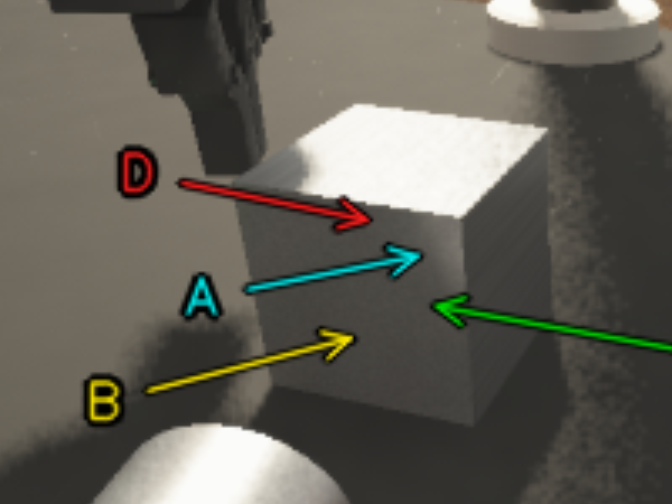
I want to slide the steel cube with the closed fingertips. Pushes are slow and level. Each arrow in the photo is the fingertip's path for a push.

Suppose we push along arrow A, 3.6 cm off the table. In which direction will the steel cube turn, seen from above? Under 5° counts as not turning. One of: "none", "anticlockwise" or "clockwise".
anticlockwise
